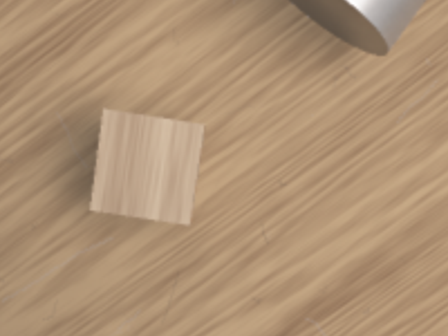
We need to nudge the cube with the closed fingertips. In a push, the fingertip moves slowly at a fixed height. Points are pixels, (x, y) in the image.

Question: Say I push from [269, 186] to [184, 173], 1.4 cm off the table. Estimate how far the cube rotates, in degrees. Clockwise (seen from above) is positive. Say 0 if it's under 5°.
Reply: 0
